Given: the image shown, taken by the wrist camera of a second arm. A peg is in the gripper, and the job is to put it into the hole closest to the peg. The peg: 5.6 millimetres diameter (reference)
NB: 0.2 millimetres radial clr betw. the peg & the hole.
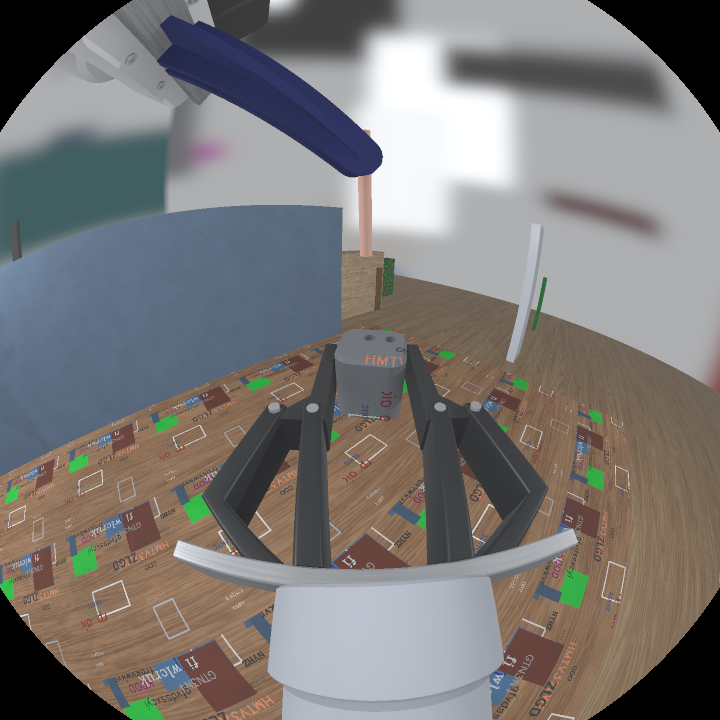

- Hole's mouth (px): (369, 337)
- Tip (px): (366, 255)
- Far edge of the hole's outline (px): (369, 334)
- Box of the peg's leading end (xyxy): [359, 254, 372, 257]
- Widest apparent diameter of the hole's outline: 11 px
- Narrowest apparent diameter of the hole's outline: 6 px
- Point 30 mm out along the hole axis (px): (370, 283)
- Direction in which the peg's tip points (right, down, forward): [0.02, 0.79, 0.61]

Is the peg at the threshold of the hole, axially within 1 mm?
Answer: No
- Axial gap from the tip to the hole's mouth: 4.37 cm
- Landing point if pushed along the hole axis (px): (365, 338)
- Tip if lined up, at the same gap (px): (370, 255)

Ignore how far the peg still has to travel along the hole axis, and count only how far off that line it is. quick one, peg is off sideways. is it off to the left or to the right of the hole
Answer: to the left

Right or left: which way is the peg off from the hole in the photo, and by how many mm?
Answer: Left, 2.1 mm
